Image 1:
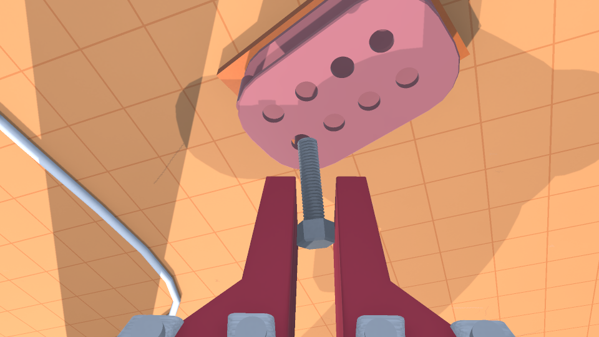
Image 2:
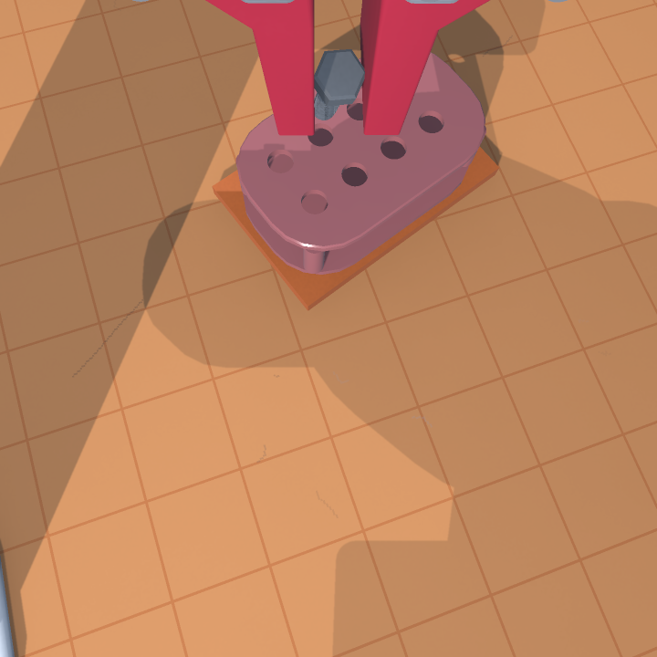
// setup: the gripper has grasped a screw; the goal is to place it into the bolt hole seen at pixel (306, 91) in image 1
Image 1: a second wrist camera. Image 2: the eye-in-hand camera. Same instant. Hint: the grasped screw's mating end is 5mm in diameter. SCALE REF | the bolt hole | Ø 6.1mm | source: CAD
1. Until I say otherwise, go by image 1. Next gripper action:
Swing the screw's tail end 5° left and 23° toward the camera, pivoting on its tip. Move the screw 4 mm toward the camera. Then slide it straight in.
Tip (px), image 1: (307, 141)
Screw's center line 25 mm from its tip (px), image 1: (316, 241)
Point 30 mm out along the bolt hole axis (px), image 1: (306, 165)
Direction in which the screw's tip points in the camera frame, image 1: [-0.07, -0.90, 0.43]
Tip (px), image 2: (323, 108)
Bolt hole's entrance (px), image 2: (320, 134)
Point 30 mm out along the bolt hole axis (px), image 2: (324, 42)
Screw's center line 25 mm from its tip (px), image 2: (340, 75)
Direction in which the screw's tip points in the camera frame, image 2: [-0.12, -0.14, 0.98]
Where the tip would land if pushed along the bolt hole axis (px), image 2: (321, 151)
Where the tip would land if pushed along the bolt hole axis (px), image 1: (307, 105)
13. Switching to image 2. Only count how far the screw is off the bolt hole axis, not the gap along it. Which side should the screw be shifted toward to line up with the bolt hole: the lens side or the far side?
the far side
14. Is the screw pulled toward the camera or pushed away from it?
pulled
